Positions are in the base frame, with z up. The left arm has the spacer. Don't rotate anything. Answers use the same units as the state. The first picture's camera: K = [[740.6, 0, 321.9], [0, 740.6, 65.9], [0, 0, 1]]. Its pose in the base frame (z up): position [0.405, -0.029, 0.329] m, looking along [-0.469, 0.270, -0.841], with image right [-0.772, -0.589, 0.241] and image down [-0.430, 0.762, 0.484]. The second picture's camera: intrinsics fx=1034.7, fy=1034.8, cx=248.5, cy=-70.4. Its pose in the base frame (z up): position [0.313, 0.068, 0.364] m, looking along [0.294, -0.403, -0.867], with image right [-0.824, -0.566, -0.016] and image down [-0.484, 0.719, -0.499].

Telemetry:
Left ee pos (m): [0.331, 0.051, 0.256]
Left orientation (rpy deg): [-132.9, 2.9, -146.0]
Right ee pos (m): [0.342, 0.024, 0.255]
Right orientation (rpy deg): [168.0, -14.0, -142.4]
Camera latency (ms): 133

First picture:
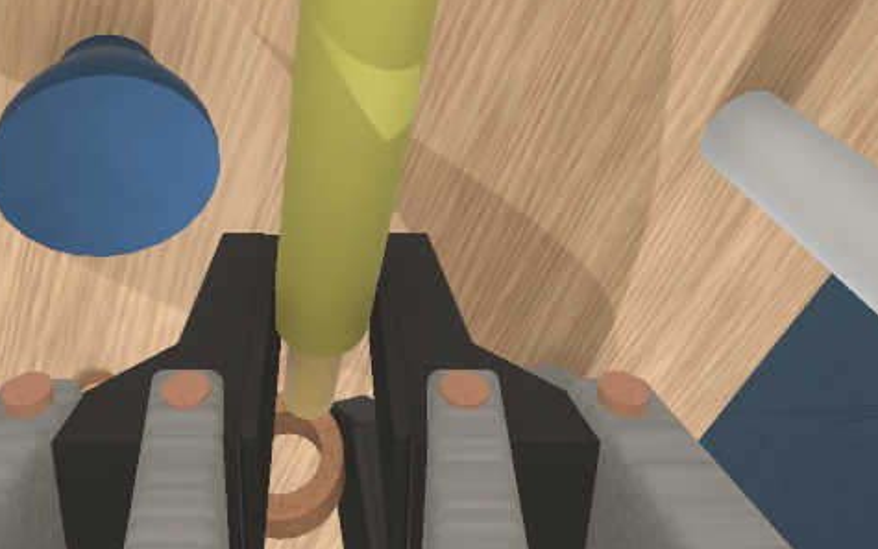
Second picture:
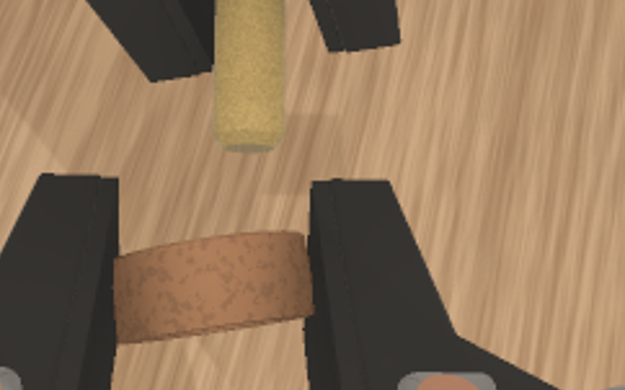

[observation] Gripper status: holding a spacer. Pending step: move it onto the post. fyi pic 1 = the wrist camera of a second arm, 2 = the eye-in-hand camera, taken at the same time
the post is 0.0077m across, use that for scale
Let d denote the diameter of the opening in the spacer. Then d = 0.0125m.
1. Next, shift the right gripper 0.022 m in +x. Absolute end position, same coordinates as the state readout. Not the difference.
[0.364, 0.024, 0.255]
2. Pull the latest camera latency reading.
133 ms
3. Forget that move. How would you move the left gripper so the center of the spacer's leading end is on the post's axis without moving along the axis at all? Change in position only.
[-0.003, -0.002, -0.002]
